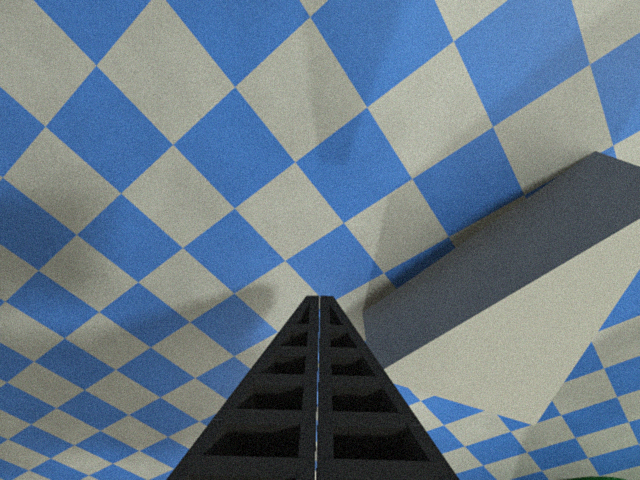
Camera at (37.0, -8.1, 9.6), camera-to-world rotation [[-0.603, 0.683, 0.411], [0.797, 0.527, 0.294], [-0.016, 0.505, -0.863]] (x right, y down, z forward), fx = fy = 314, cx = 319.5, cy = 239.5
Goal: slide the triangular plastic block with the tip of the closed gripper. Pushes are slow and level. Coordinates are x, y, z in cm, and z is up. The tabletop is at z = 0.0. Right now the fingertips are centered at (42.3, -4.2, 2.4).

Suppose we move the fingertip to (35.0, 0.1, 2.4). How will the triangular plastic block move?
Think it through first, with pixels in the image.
The push goes from (319, 308) to (636, 212).
In the image, it goes mostly right.
The center of mass is at (492, 316). Projected to the push's height, it's at (505, 337).
The push's line passes above the center of mass.
Pushing right, above the center of mass, turns it clockwise.
Answer: It slides, and turns clockwise by about 10° (seen from above).
